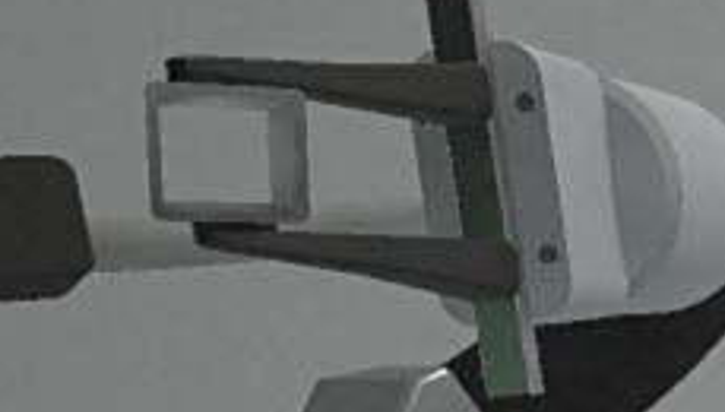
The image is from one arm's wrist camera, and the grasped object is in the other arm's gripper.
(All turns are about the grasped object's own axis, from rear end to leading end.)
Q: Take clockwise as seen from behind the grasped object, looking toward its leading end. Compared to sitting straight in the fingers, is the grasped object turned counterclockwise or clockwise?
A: Counterclockwise
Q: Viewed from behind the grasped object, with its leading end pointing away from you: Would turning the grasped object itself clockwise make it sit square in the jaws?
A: Yes
